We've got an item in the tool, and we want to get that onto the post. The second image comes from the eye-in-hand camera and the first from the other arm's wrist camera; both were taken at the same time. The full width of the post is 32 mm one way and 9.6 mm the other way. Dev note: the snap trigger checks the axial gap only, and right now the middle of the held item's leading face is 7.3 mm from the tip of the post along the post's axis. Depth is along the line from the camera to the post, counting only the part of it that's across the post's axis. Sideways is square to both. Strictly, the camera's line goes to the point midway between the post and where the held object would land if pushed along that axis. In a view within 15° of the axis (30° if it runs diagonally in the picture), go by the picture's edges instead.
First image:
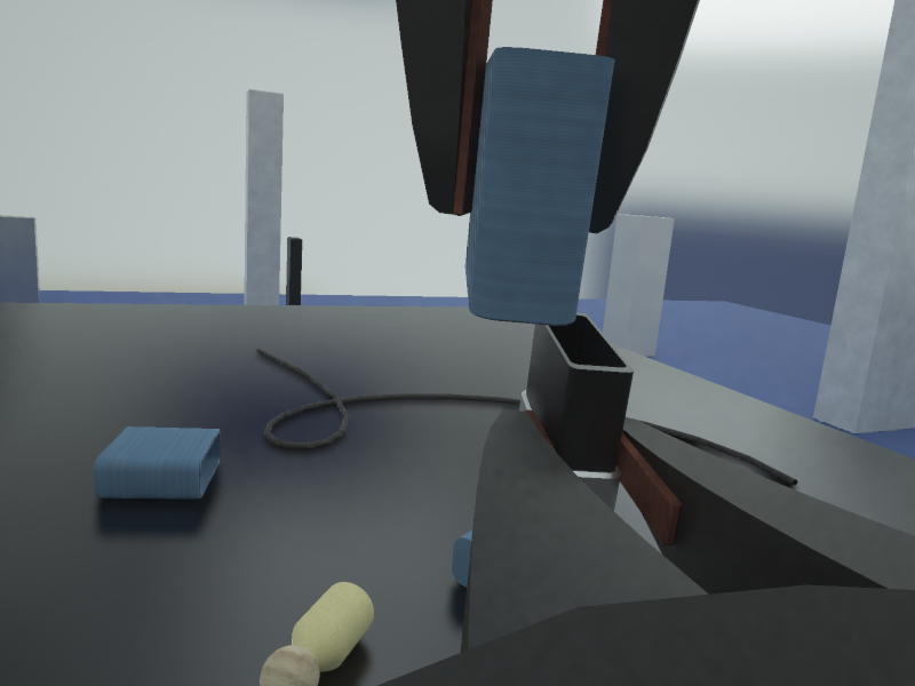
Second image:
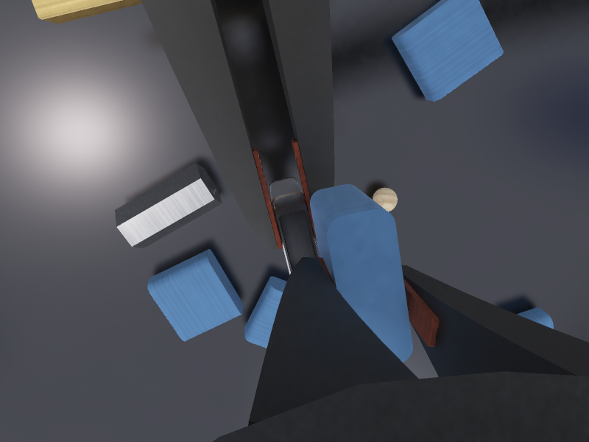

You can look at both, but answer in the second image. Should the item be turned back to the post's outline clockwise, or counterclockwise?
counterclockwise
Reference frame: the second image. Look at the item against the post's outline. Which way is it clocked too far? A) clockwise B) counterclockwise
A
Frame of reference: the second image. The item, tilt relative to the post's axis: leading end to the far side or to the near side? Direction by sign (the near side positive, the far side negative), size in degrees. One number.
0
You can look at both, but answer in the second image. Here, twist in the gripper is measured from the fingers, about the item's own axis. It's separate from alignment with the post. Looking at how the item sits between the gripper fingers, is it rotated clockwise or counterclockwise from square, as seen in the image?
Counterclockwise
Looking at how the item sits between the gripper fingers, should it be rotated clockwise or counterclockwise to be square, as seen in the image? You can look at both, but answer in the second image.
Clockwise
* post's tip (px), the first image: [579, 337]
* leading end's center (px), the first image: [512, 290]
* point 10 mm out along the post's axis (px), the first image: [588, 278]
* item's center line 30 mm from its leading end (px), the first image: [536, 90]
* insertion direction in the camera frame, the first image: [-0.09, 0.95, 0.31]
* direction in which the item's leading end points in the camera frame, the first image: [-0.09, 0.95, 0.31]
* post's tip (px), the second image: [302, 255]
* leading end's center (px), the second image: [343, 248]
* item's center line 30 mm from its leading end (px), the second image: [367, 287]
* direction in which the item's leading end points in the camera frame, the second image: [-0.07, -0.24, 0.97]
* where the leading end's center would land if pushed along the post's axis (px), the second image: [339, 241]
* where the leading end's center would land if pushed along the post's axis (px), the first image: [507, 334]
